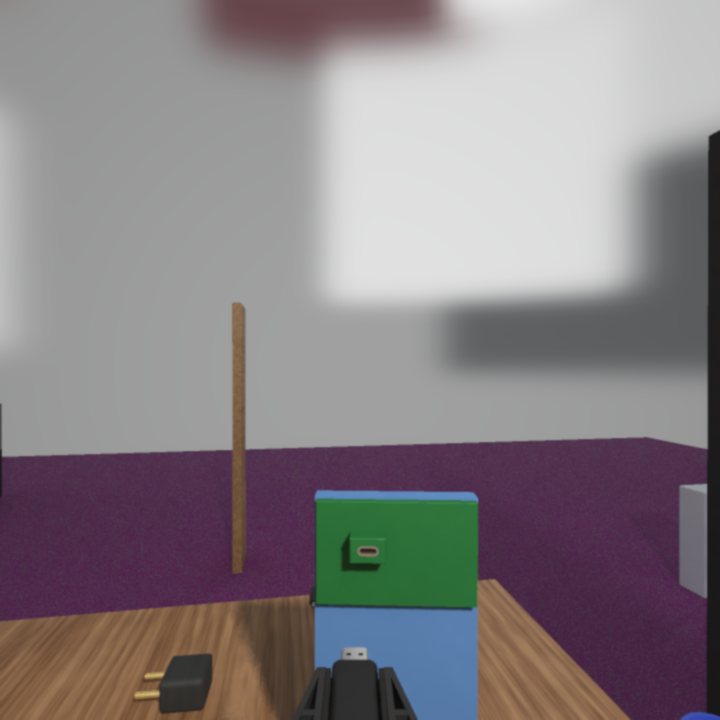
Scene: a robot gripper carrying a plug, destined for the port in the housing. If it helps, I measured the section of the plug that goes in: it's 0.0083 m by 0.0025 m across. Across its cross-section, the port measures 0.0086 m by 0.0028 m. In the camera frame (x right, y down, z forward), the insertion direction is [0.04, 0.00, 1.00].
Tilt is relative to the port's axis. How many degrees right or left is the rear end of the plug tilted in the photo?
2.1° right.

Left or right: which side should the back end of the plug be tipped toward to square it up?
Left

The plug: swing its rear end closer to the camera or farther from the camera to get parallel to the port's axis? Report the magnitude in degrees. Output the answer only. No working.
0.3 deg farther

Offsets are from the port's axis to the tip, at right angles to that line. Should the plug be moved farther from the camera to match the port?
Yes
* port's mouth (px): (367, 551)
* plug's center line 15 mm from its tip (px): (354, 688)
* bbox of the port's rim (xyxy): [359, 548, 376, 554]
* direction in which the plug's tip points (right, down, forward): [0.00, 0.00, 1.00]
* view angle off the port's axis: 23.9 deg
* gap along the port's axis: 80 mm
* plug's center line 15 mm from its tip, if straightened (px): (352, 688)
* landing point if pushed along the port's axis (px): (360, 542)
